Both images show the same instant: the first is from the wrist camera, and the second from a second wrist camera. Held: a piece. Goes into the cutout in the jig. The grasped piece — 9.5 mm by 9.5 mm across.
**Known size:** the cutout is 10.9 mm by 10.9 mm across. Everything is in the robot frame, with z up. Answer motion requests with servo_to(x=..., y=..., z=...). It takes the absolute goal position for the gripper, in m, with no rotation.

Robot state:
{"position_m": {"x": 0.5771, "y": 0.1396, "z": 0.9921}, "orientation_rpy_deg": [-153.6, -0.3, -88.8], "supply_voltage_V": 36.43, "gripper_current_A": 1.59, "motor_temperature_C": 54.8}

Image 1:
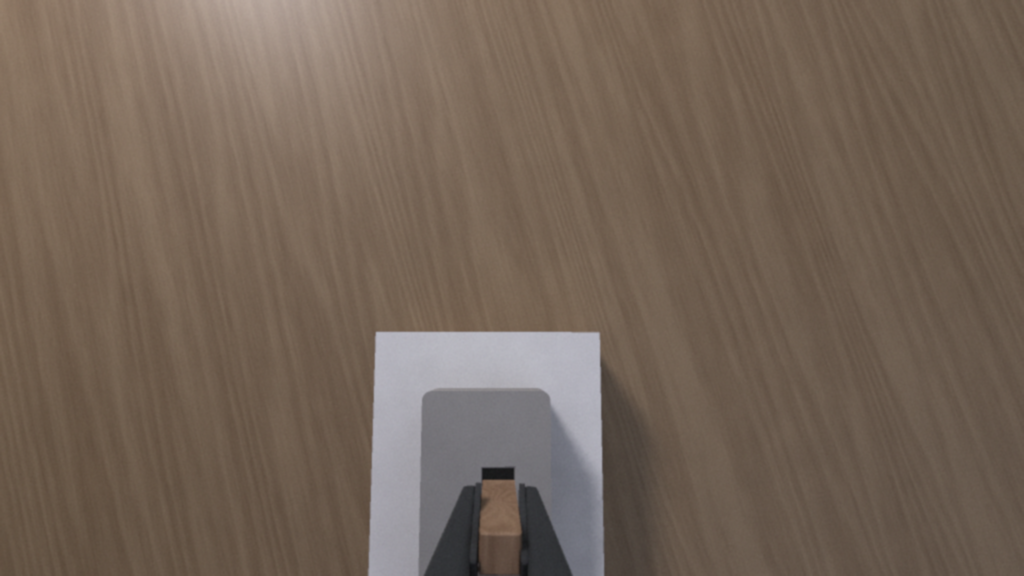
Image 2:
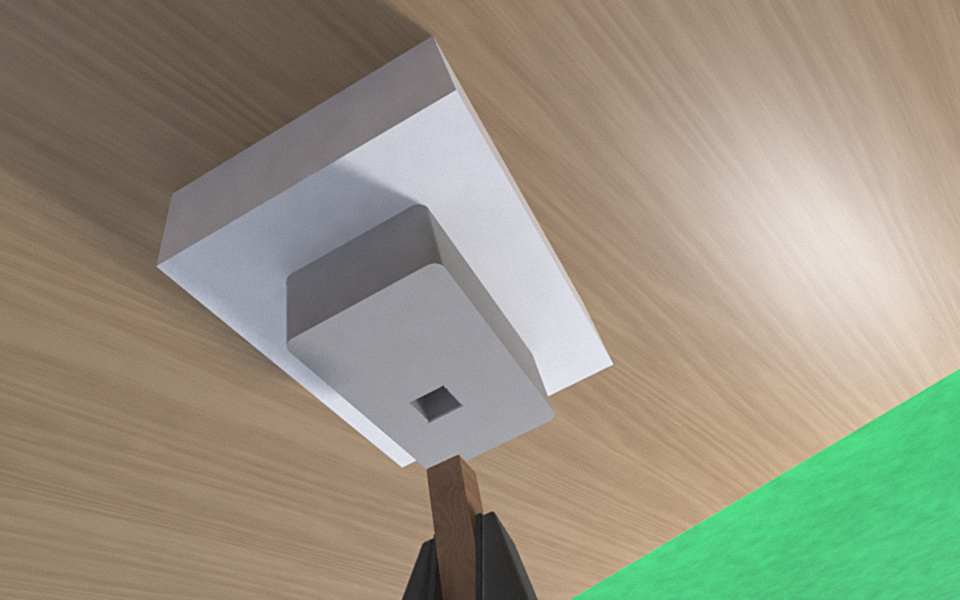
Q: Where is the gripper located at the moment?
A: {"x": 0.5771, "y": 0.1396, "z": 0.9921}
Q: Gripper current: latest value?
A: 1.59 A
